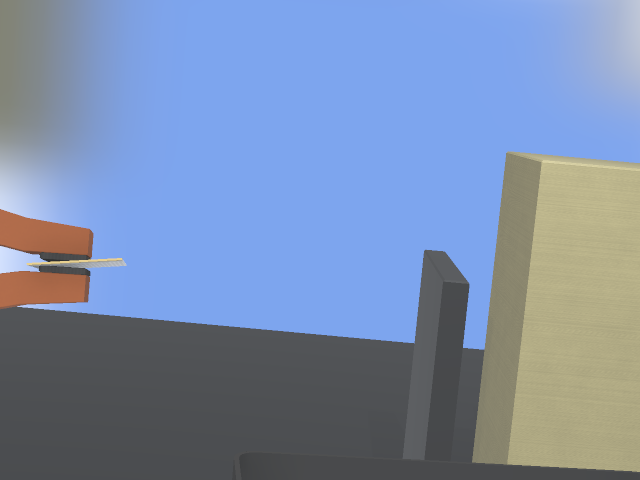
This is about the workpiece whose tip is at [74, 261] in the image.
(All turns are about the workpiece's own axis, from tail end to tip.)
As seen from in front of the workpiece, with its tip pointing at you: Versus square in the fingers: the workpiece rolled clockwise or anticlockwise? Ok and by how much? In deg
7° anticlockwise
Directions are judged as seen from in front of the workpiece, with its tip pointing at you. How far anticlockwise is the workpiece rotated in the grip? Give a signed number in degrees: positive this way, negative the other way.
7
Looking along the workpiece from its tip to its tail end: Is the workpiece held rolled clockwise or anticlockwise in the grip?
Anticlockwise
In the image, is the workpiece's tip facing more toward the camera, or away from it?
Toward
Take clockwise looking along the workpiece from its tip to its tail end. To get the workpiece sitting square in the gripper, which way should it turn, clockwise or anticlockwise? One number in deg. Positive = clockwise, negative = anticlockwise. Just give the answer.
7
